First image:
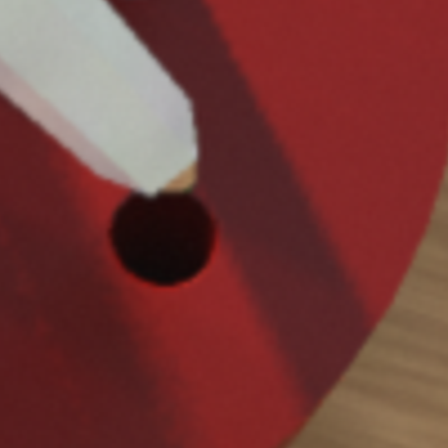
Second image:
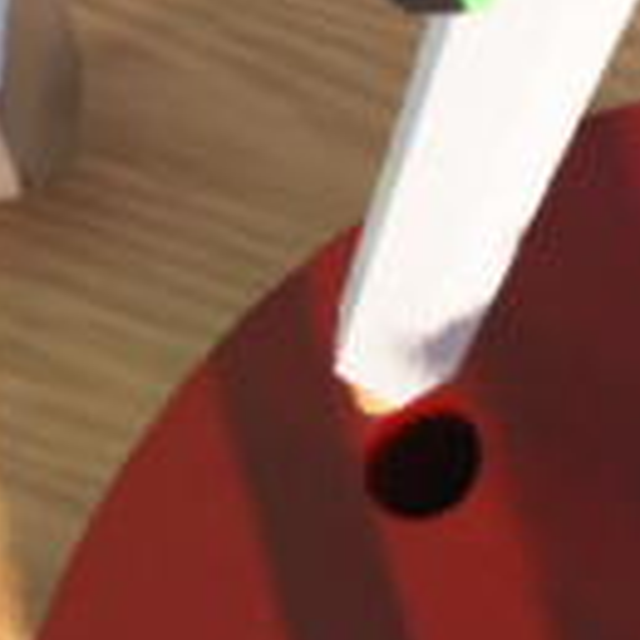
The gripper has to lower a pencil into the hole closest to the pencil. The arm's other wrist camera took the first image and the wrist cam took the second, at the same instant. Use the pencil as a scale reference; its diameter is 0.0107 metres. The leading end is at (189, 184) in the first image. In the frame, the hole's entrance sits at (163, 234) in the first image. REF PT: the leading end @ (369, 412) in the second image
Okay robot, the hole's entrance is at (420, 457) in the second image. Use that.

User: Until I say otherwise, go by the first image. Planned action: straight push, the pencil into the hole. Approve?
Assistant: Not yet. Swing the pencil's upper end 16° to the right and 10° further from the camera, pivoting on its leading end. Shift the pencil 1.1 mm to the left. Then guide it straight in.

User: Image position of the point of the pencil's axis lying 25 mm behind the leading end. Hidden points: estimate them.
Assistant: (125, 119)

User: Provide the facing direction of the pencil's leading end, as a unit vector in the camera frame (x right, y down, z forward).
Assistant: [0.33, 0.36, 0.87]

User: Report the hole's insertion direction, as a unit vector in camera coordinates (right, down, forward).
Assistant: [0.01, 0.46, 0.89]

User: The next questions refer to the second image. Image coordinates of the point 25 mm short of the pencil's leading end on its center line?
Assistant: (408, 312)

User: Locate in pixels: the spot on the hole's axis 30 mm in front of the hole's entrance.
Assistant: (348, 374)

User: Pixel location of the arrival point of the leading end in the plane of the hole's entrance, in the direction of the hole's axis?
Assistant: (409, 456)

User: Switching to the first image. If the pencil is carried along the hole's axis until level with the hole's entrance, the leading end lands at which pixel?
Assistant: (174, 235)

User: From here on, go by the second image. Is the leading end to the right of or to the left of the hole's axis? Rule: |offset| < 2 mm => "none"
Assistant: none

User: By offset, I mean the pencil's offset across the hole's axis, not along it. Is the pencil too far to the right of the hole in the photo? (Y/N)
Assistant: N
